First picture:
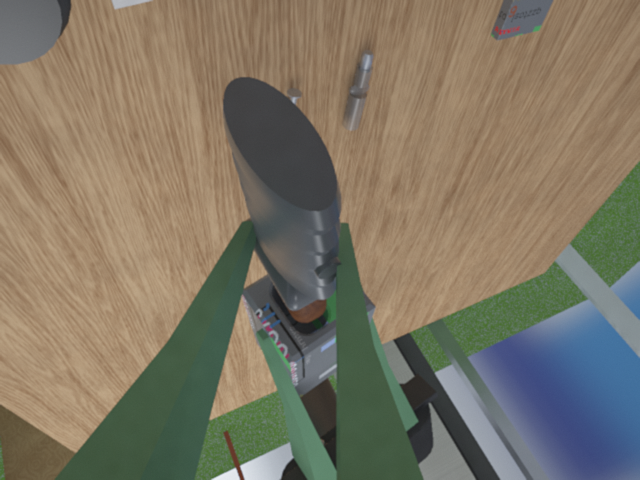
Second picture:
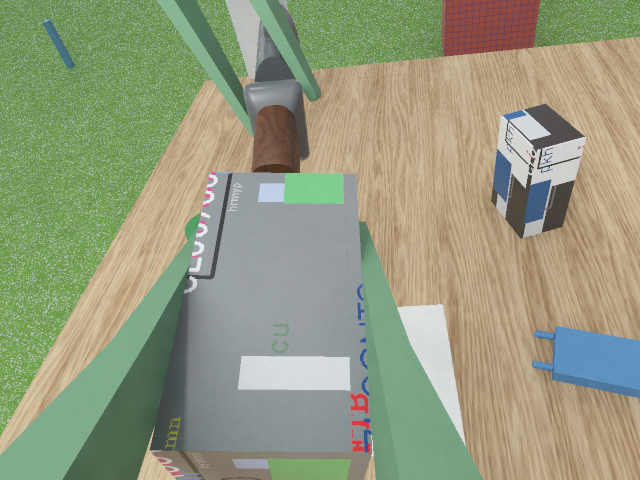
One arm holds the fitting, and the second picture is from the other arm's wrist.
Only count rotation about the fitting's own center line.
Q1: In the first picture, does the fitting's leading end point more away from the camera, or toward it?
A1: Away
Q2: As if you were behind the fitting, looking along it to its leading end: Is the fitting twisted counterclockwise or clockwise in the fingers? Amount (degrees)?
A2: Counterclockwise, 32 degrees
